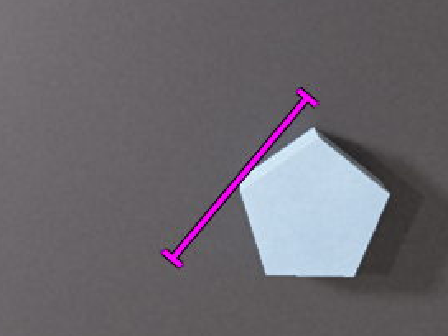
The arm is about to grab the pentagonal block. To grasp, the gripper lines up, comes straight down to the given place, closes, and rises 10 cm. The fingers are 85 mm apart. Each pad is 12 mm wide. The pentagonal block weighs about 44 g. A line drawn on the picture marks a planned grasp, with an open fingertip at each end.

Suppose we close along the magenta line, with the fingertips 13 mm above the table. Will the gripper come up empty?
Yes
